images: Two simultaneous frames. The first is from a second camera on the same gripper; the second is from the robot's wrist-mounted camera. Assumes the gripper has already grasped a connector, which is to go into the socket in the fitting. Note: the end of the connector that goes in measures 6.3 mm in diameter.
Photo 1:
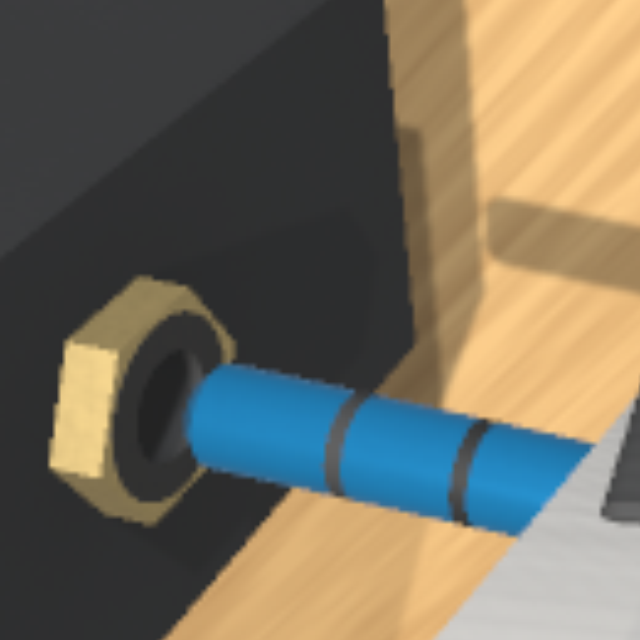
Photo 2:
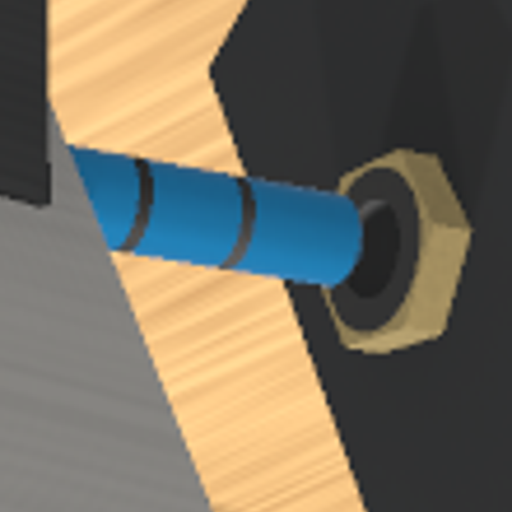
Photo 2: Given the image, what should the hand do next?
It's lined up and straight, so guide it straight in.
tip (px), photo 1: (205, 412)
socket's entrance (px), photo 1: (170, 407)
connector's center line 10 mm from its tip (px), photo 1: (366, 448)
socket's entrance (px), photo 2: (371, 249)
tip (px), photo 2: (345, 242)
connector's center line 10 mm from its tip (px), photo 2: (218, 220)
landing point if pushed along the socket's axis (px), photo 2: (370, 246)
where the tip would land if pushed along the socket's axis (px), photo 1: (173, 404)
